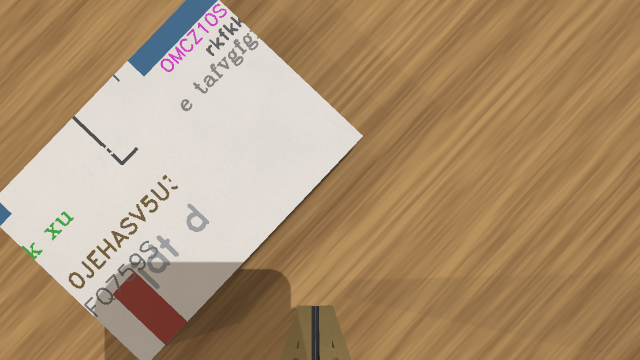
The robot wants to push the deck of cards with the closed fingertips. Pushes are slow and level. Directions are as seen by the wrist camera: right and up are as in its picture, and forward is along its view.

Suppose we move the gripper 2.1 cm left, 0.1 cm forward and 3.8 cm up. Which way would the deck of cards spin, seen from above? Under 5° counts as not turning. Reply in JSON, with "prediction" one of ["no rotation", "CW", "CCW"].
{"prediction": "CCW"}

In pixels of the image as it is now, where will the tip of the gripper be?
[246, 186]

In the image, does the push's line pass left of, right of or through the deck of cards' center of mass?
Right of it

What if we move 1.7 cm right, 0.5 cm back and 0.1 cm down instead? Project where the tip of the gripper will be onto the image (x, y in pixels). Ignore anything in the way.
[373, 319]
